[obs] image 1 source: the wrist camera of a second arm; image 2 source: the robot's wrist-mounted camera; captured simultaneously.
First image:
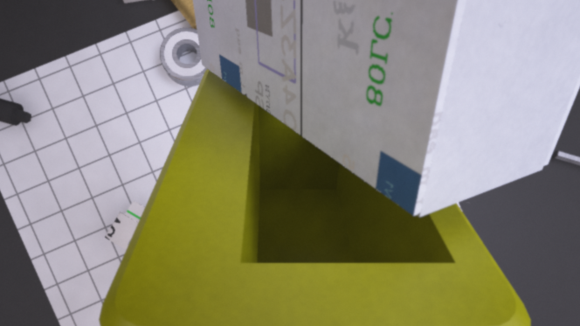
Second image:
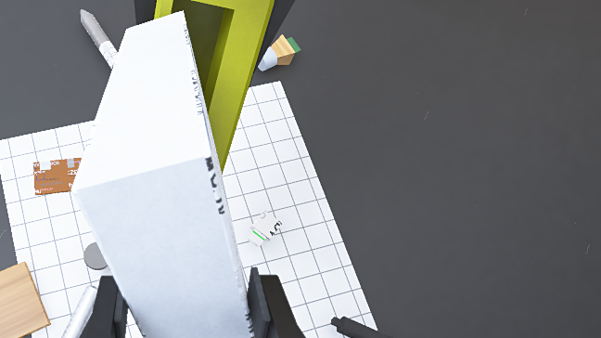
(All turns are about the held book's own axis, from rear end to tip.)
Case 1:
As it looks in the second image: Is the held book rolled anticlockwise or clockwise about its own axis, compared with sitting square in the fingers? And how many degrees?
16° anticlockwise
